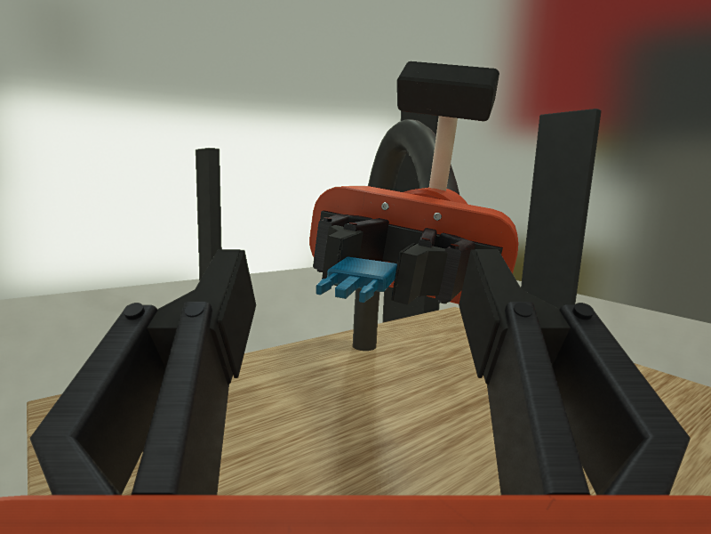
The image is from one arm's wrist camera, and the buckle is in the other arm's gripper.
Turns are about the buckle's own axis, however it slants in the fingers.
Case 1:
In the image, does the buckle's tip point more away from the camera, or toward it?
toward
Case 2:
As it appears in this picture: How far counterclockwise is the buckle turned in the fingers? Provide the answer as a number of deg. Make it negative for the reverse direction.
5
